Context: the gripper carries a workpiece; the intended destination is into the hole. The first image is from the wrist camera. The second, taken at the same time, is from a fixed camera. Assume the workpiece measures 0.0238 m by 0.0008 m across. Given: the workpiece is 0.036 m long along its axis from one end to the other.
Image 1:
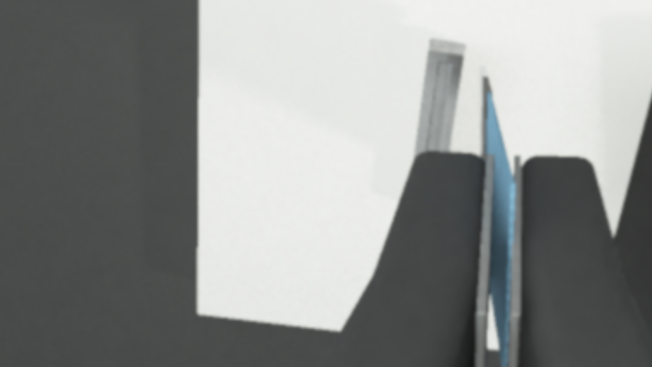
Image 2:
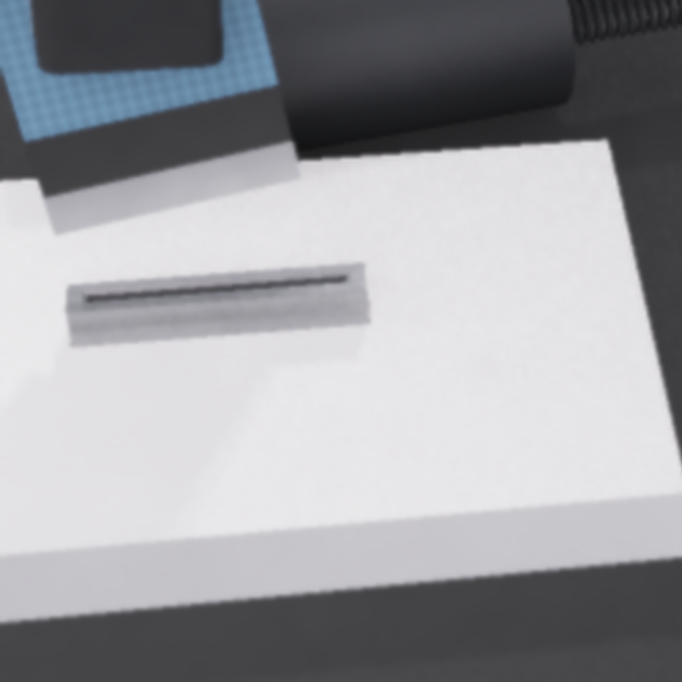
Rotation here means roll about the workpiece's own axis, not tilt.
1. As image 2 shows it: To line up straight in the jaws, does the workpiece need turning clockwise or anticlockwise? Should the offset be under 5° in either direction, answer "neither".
neither

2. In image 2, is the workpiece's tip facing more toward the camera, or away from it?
Away
